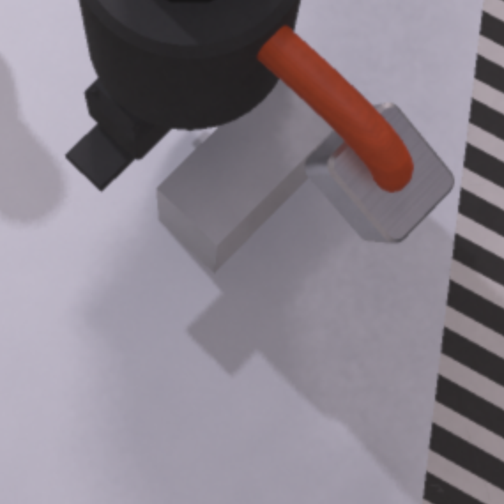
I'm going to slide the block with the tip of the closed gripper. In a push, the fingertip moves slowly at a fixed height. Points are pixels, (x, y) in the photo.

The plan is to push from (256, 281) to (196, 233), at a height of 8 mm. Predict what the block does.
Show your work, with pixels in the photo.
In the photo, it goes mostly left.
The center of mass is at (252, 166). Projected to the push's height, it's at (250, 178).
The push's line passes below the center of mass.
Pushing left, below the center of mass, turns it clockwise.
Answer: It slides, and turns clockwise by about 35° (seen from above).
